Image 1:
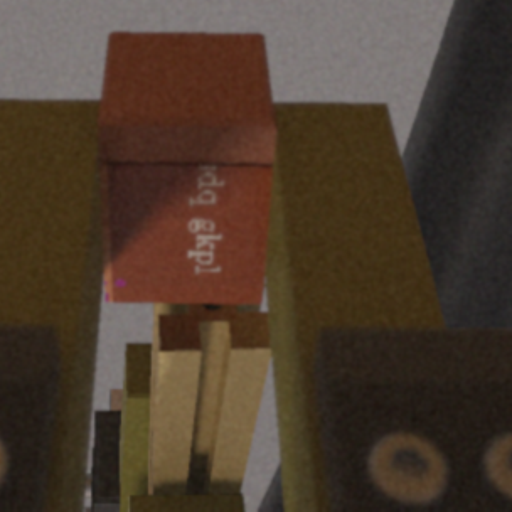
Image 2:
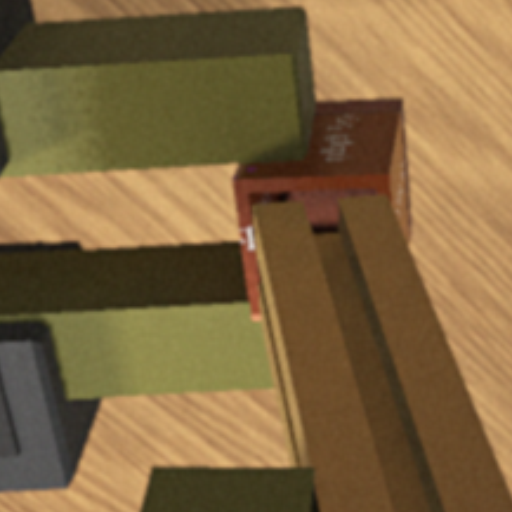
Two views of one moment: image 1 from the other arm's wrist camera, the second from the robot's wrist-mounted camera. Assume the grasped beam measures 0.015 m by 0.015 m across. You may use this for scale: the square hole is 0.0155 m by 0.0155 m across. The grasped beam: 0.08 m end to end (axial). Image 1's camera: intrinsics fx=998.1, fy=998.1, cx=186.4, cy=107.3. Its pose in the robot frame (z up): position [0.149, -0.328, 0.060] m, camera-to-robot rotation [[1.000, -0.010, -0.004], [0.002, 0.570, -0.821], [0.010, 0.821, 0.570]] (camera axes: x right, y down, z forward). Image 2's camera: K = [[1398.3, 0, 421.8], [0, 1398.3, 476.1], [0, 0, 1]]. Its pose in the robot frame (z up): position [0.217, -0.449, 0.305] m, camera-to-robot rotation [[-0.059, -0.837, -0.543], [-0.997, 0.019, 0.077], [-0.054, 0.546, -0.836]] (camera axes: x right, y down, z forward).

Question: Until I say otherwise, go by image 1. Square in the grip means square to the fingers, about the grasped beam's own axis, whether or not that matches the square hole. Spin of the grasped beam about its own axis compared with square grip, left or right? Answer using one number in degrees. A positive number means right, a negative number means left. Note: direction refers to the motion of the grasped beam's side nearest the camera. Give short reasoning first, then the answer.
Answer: Across its leading end, its midline runs from [157, 301] to [266, 298]
Square in the fingers, that would run from [157, 302] to [266, 298]
So it's rolled about 0°
Answer: 0
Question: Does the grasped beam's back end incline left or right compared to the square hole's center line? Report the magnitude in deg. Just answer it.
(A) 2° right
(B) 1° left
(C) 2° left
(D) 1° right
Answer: C
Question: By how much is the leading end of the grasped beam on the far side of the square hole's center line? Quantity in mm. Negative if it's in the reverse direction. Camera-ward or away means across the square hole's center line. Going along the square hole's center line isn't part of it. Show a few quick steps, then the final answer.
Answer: Image 1: leading end at [212, 300], square hole at [183, 249]
Image 2: leading end at [323, 260], square hole at [318, 250]
Let g be the gap along the axis, d the offset away from image 1's camera, and s the offset to the right in image 1
s ≈ 3.9 mm
In image 1 it looks 6.8 mm out along the axis: 0.73 g - 0.68 d + 0.01 s = 6.8
In image 2 it looks 0.8 mm across the axis (right is positive): 0.94 d - 0.35 s = 0.8
Solving: g = 11.4 mm, d = 2.3 mm
Answer: 2.3
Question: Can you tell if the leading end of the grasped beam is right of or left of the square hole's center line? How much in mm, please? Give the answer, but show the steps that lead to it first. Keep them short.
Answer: Leading end at [212, 300], square hole at [183, 249]
Gap along the axis ≈ 11.5 mm
Pushed straight in, it lands at [214, 237]
Its miss has a component of 30.4 px right
Scale that way ≈ 7.75 px/mm
Offset = 30.4 / 7.75 = 3.9 mm
Answer: Right, 3.9 mm
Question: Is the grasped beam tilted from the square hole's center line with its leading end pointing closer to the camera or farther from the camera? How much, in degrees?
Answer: Closer, 14°
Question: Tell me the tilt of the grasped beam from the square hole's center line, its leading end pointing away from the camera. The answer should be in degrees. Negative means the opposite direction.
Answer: -14
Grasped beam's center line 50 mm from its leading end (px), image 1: [194, 448]
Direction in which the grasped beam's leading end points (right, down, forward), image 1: [0.04, -0.66, -0.75]
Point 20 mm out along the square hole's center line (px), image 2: [298, 328]
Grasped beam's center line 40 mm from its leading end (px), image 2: [381, 457]
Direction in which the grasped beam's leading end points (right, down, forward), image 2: [-0.19, -0.57, 0.80]
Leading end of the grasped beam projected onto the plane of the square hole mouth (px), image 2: [333, 219]
